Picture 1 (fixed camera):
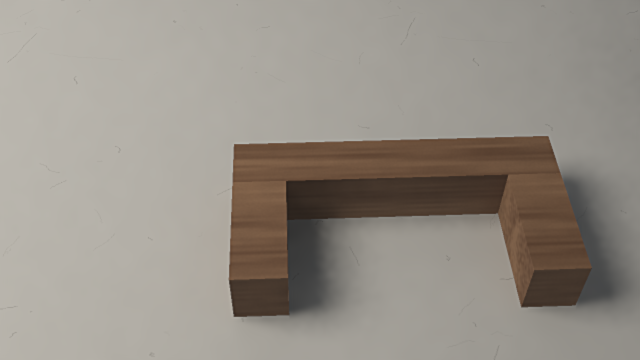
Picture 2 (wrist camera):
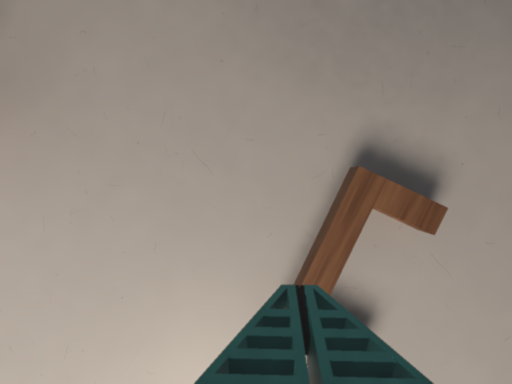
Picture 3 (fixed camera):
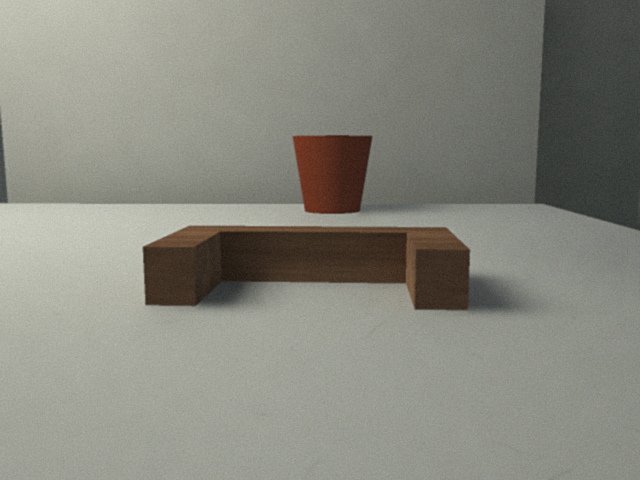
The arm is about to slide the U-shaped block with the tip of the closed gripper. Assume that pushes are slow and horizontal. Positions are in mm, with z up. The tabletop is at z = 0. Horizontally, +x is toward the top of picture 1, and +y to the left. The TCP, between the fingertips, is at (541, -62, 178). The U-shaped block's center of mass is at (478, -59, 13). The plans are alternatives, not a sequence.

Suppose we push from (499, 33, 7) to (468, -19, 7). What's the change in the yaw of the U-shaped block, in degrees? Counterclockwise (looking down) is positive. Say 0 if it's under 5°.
11

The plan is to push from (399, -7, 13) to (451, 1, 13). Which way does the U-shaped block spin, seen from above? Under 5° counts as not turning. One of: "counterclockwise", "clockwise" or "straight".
clockwise

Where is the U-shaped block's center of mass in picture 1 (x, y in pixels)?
(396, 204)

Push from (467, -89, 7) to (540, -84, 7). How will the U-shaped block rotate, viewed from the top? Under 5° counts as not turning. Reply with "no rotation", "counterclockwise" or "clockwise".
counterclockwise

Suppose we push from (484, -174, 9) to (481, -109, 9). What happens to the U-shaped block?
It slides along with almost no turn.

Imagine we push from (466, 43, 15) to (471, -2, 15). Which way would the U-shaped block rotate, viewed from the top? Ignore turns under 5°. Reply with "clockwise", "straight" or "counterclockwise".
straight
